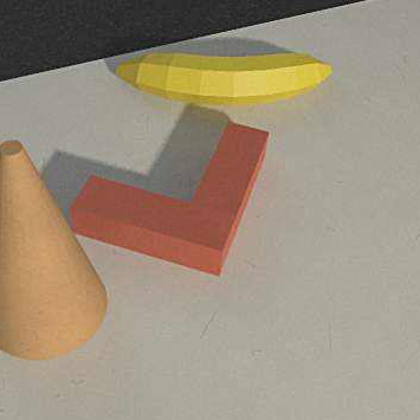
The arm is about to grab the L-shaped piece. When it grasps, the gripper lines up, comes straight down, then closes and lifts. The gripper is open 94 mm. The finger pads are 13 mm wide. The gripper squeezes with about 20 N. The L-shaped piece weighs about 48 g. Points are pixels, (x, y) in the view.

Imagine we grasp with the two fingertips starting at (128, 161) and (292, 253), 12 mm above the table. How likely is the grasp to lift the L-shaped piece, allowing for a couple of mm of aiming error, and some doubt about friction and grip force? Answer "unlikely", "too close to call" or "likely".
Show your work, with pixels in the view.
Way in: clear.
The fingers overlap it by 6 mm from their tips.
Width at the pads: 25 mm
Once gripped, the pads press on it about 5° from head-on.
Weight: about 48 g
Center of mass: (190, 202), 15 mm horizontally from the middle of where it's gripped
The pads can hold that.
Answer: likely
